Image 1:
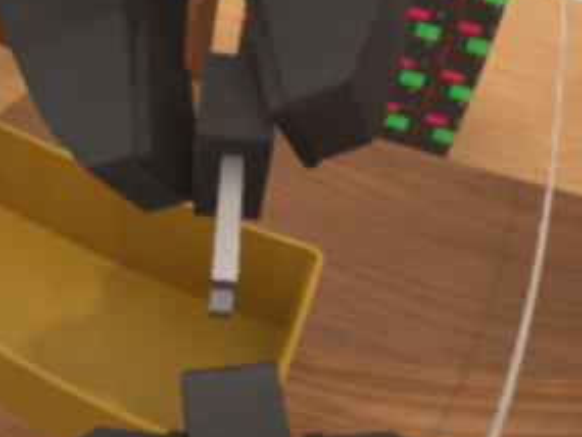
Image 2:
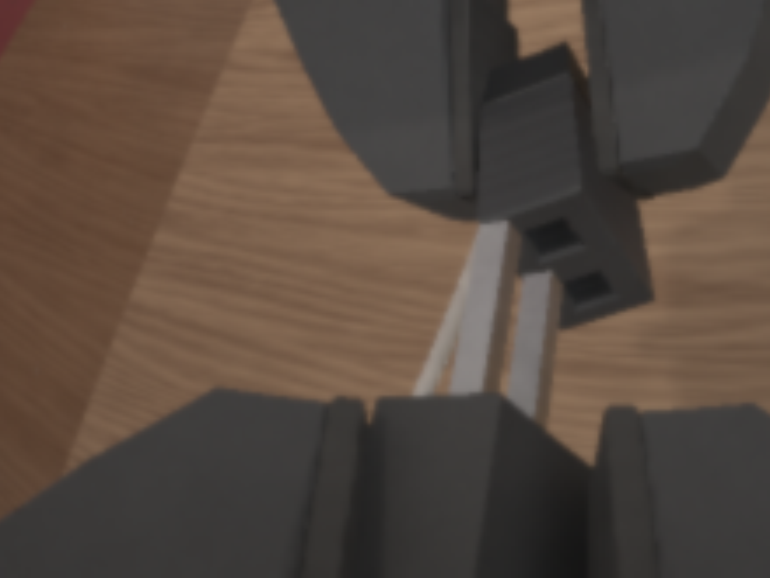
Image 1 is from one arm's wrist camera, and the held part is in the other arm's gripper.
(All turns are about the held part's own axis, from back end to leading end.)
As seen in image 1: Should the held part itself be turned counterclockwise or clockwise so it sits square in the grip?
counterclockwise
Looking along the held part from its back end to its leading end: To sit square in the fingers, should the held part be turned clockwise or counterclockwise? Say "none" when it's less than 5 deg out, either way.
clockwise
